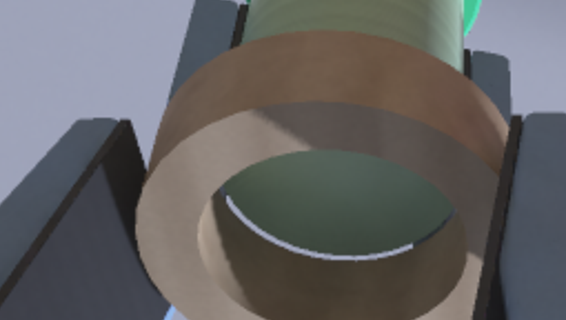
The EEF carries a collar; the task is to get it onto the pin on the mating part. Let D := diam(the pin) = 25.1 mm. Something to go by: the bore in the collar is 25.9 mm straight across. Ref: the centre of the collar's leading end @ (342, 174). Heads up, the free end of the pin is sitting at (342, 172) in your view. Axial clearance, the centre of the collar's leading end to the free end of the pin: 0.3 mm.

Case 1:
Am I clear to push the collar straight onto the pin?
Yes. It's lined up and straight, so guide it straight on.

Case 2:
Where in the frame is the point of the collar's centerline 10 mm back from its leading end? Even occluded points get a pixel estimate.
(336, 241)

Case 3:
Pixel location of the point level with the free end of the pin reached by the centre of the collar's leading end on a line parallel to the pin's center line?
(343, 172)

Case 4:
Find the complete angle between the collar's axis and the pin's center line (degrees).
0°
